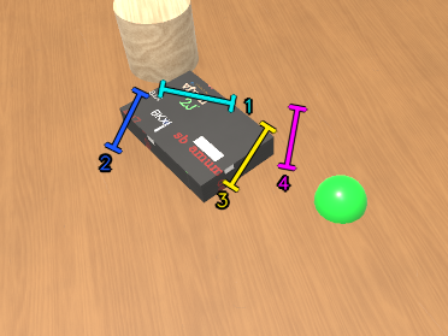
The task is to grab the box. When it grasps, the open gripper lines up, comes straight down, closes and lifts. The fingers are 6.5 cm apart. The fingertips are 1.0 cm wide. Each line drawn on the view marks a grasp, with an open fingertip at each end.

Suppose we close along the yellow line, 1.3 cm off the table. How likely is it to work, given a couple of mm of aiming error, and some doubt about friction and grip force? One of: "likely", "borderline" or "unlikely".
unlikely
